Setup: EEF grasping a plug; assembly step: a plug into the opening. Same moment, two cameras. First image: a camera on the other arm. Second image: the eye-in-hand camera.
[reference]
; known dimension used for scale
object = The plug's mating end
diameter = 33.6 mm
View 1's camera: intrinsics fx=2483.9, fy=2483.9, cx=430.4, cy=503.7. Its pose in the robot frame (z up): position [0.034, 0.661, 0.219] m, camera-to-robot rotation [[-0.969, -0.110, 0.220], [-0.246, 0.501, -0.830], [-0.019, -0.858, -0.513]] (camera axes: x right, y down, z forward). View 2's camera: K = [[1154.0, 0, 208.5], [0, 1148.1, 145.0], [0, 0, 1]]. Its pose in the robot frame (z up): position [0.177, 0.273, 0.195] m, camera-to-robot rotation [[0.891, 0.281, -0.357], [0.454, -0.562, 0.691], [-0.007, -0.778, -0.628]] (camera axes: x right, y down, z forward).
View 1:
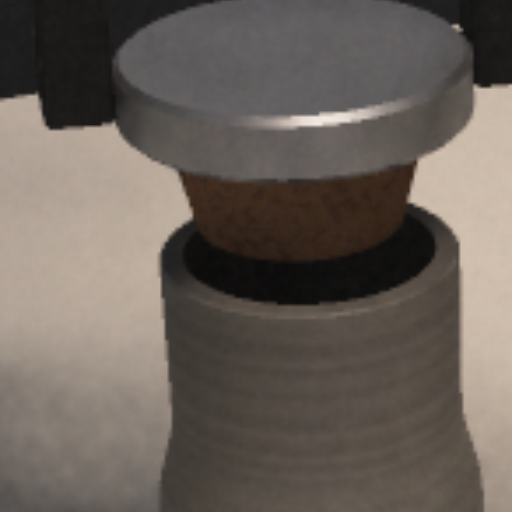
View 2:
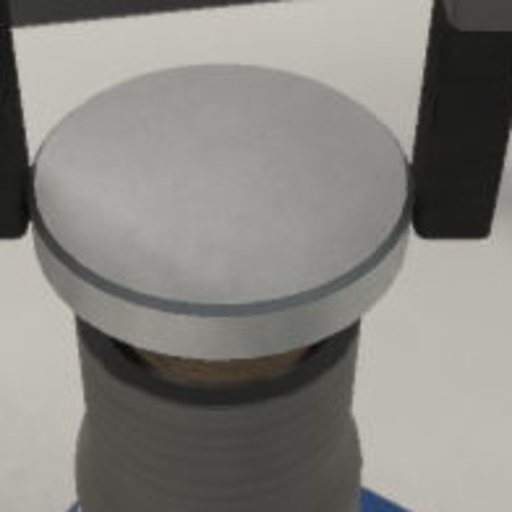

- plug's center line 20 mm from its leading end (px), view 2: (220, 189)
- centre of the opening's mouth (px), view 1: (309, 248)
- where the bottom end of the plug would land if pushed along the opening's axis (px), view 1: (301, 235)
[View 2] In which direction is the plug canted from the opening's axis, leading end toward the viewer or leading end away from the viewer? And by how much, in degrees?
0°
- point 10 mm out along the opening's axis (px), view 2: (217, 240)
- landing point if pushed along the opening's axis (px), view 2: (220, 315)
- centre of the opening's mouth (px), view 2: (217, 292)
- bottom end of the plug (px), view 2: (220, 301)
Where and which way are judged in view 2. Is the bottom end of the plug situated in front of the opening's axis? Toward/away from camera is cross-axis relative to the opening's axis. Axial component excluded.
yes
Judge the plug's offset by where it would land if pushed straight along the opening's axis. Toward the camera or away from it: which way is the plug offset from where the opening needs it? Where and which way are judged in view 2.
Toward
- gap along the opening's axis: 3 mm
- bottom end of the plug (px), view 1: (300, 216)
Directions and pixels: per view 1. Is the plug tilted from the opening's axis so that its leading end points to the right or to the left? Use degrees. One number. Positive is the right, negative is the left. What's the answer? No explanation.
0
